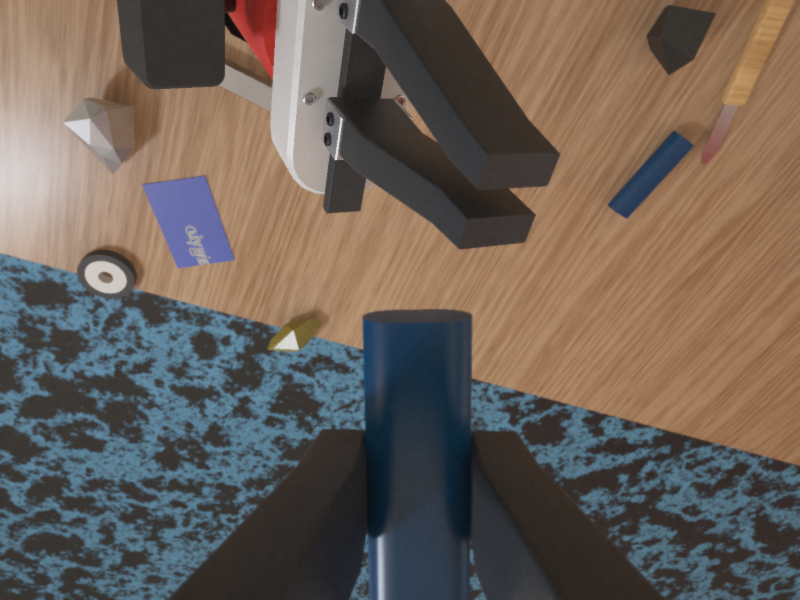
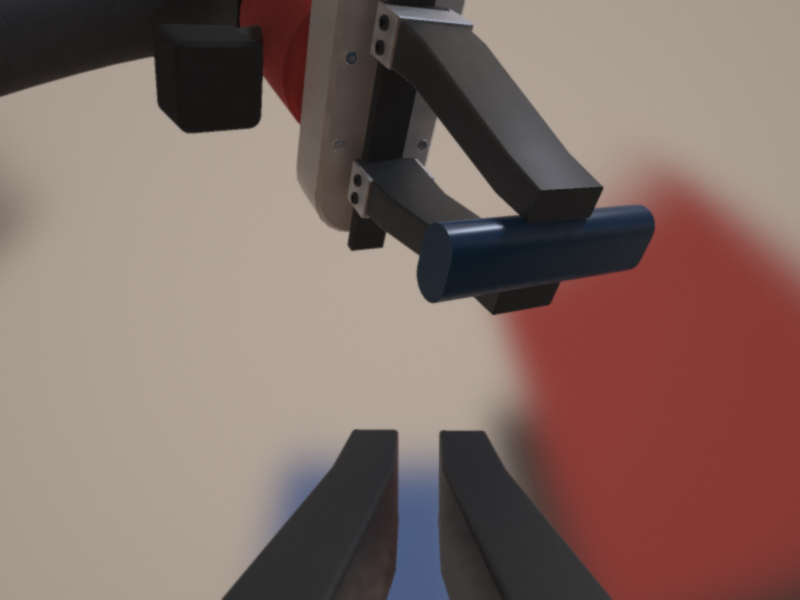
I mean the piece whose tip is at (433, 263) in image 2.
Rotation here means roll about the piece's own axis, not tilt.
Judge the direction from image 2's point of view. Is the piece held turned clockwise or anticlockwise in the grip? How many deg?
Anticlockwise, 2.9 deg
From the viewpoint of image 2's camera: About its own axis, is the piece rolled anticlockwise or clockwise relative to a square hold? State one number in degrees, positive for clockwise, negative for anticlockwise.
-2.9
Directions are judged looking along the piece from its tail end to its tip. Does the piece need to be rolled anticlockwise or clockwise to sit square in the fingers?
Anticlockwise
